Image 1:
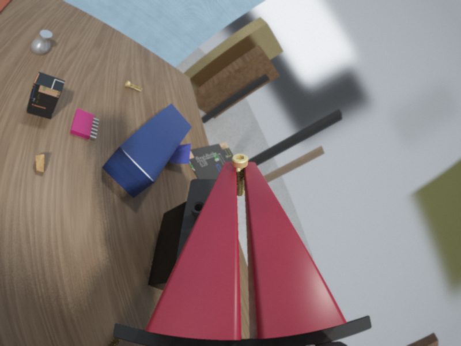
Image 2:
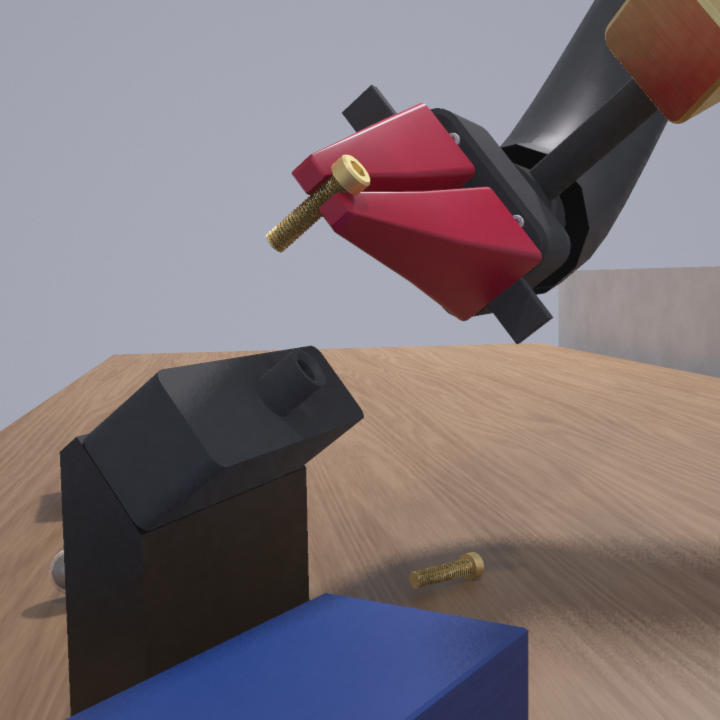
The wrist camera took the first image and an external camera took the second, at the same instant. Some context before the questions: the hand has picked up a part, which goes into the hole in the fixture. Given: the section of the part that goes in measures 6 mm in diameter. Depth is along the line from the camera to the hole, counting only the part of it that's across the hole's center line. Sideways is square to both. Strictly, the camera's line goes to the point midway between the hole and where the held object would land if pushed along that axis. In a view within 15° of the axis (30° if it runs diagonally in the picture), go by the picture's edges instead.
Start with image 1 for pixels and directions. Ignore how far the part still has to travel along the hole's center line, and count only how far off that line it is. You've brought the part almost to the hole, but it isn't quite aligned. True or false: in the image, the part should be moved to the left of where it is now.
True

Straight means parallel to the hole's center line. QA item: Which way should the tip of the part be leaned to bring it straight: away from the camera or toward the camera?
The tip should be leaned 4° away from the camera.
